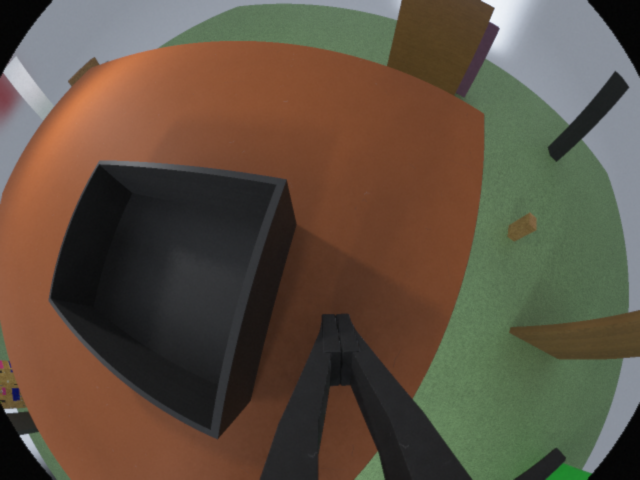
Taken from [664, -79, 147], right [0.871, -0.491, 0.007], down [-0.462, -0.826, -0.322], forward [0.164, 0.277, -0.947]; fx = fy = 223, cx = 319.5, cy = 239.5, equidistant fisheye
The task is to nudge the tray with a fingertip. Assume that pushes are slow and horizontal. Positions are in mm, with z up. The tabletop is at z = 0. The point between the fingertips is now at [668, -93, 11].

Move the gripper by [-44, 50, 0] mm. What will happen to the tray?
It slides along with almost no turn.
